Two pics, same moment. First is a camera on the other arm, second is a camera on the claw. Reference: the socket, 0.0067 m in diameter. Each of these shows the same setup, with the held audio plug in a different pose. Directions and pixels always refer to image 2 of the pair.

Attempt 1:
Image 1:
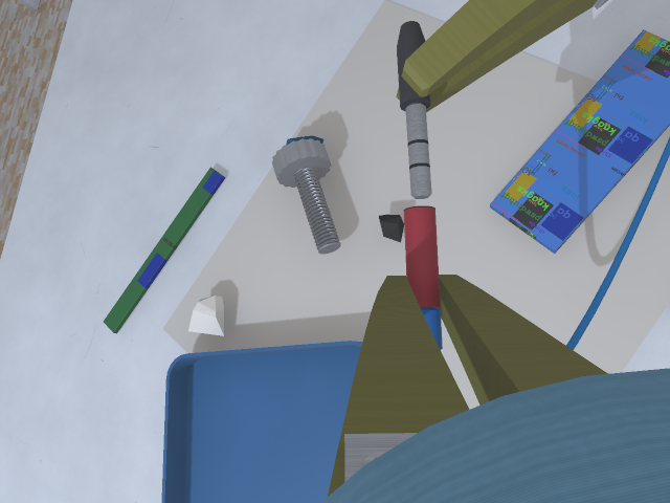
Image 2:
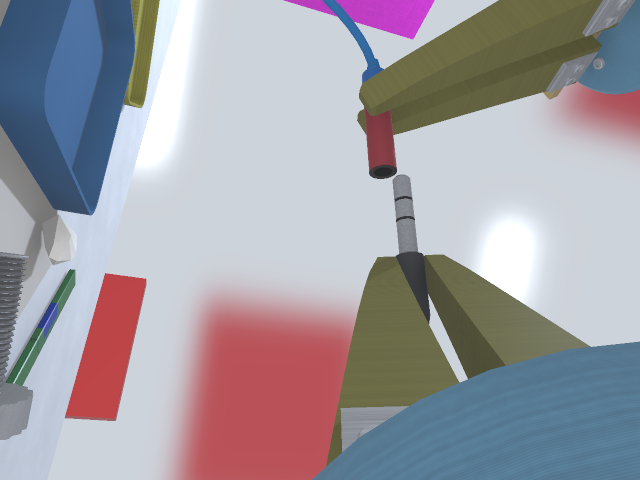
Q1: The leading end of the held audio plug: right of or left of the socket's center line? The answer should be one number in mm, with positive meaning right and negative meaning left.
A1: 6
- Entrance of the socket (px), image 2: [383, 172]

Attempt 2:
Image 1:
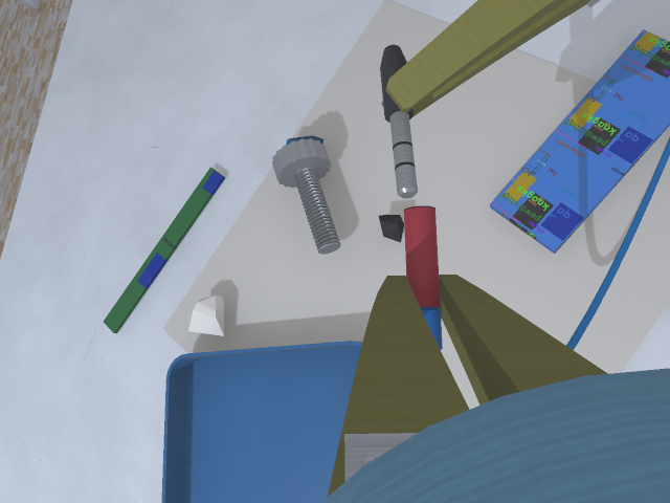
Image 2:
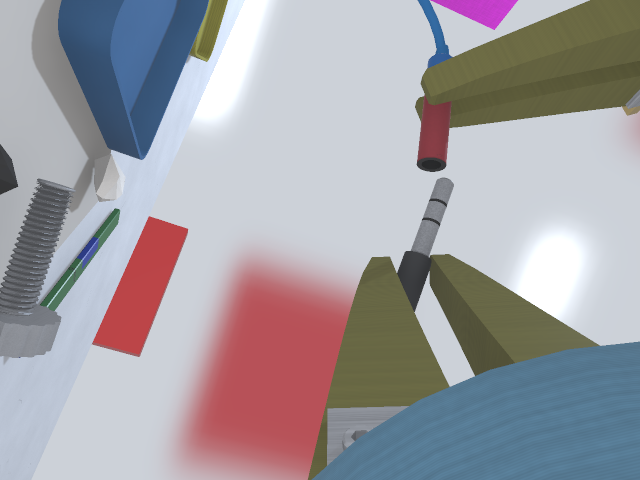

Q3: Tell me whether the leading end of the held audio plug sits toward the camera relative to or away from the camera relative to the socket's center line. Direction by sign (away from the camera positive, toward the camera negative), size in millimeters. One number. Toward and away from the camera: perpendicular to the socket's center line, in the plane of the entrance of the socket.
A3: 5

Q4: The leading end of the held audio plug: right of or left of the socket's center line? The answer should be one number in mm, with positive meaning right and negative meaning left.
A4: 5
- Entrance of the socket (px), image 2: [431, 164]

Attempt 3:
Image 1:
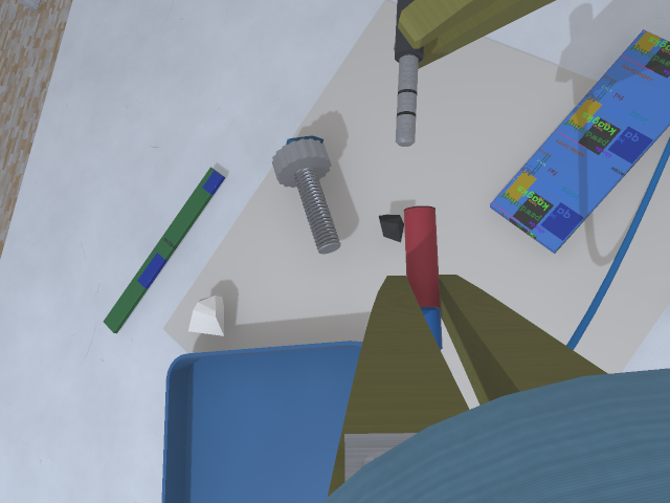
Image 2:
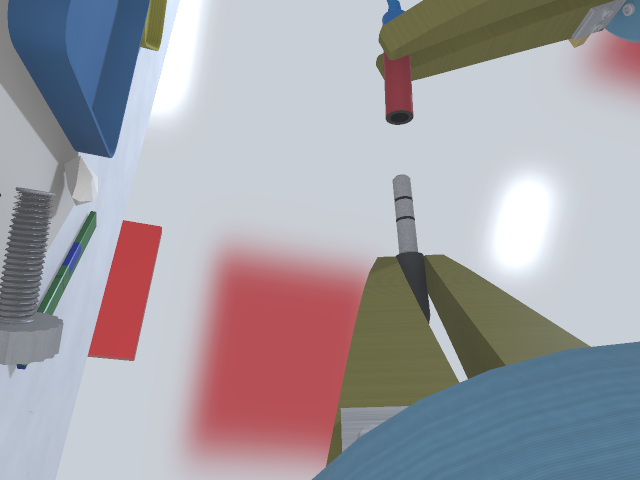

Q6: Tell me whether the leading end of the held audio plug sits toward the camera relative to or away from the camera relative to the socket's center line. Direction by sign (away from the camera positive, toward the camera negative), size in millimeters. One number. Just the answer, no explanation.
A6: 4

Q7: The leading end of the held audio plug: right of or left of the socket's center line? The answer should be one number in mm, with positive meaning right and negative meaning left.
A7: 0
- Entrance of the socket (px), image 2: [399, 117]

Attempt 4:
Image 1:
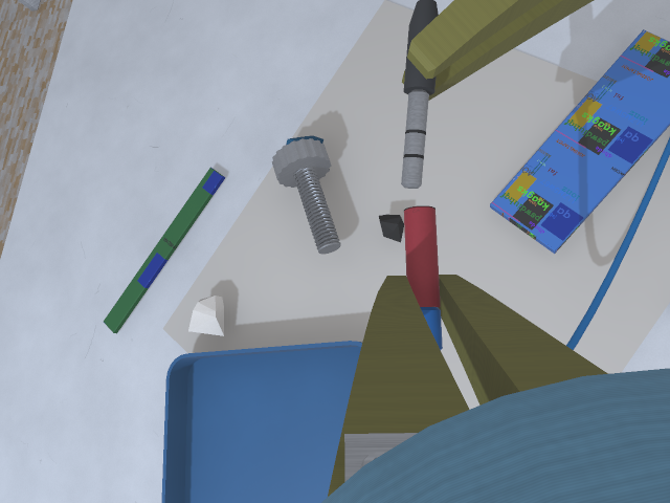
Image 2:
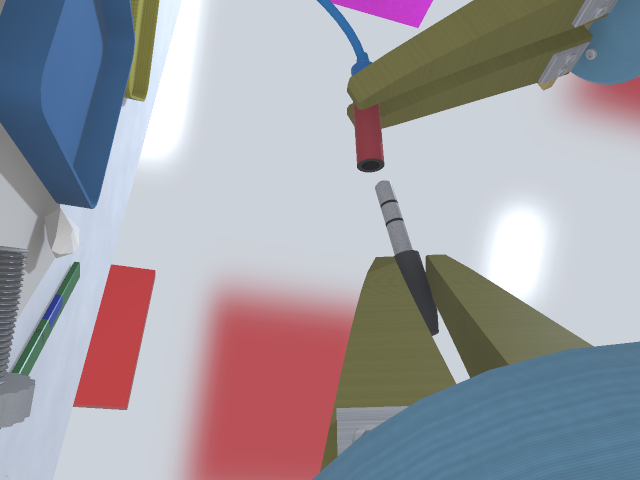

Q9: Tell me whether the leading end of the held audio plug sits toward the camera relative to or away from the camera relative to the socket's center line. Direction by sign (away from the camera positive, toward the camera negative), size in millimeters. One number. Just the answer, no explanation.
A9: 3

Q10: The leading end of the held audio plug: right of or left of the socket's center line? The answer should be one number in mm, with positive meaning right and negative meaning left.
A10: 4
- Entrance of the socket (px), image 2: [370, 165]

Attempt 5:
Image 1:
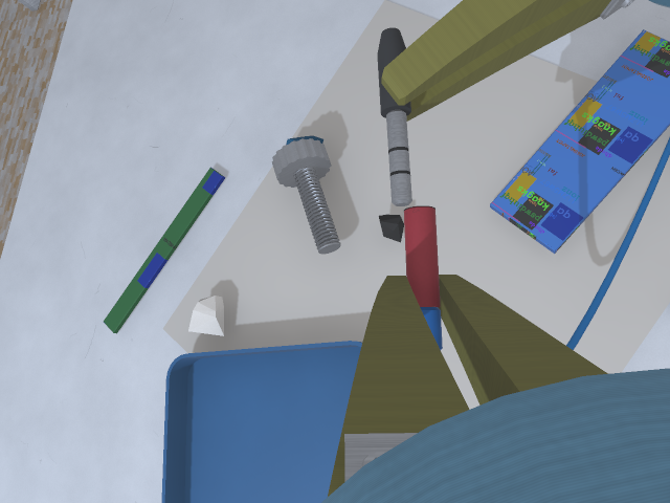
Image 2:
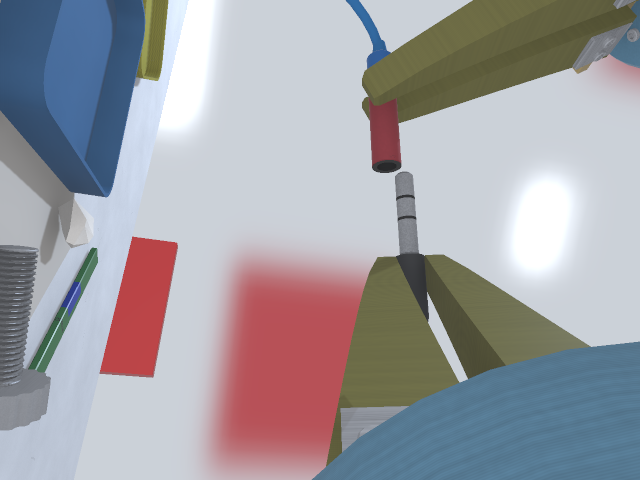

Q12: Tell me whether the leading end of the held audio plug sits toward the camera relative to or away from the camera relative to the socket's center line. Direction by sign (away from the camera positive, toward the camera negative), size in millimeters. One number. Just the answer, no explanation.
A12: 7

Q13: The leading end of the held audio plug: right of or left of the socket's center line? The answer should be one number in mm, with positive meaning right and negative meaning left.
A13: 6
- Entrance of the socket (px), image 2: [386, 166]

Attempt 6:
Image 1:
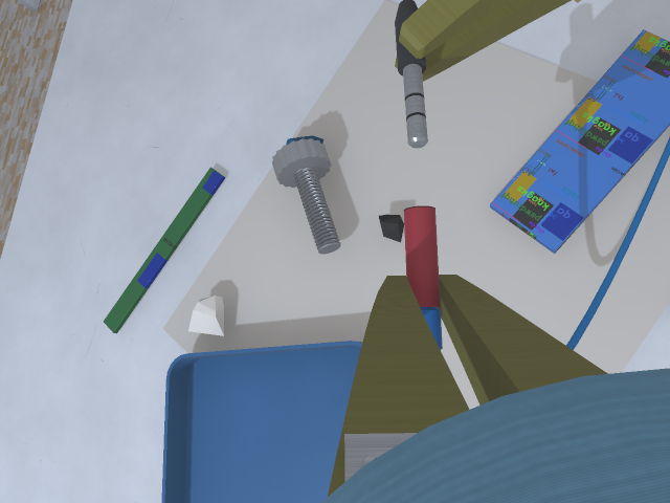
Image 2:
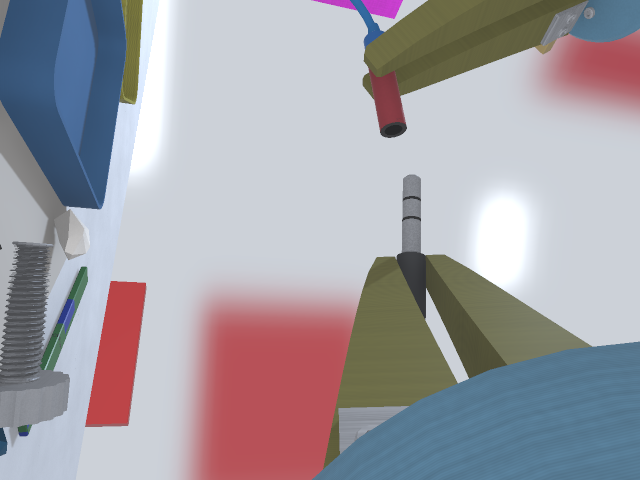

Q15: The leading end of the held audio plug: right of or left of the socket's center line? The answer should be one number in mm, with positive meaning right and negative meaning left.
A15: 3
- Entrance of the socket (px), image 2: [393, 130]
